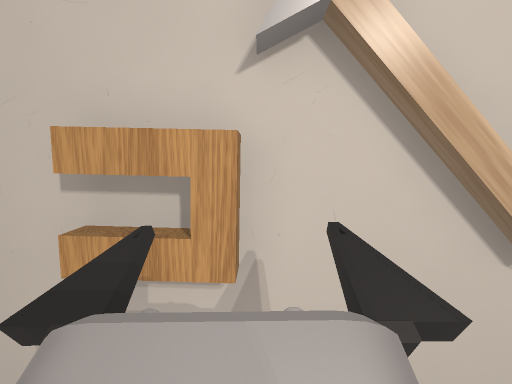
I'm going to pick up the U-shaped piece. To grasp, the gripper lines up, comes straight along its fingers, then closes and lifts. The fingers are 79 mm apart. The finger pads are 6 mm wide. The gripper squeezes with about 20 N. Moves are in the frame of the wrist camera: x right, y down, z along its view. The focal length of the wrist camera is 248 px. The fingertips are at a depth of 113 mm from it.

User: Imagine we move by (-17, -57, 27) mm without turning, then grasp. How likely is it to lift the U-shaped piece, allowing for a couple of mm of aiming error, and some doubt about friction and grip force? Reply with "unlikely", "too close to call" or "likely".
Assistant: unlikely

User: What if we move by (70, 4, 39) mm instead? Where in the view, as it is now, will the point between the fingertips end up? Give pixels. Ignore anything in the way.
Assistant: (358, 224)

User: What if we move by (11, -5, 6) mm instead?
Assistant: (263, 216)

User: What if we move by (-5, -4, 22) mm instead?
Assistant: (232, 215)

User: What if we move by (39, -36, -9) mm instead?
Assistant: (331, 146)

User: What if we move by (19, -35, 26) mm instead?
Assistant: (277, 158)

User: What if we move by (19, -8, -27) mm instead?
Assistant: (289, 215)

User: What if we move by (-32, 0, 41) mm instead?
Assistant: (192, 218)

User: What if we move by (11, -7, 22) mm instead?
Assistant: (262, 210)
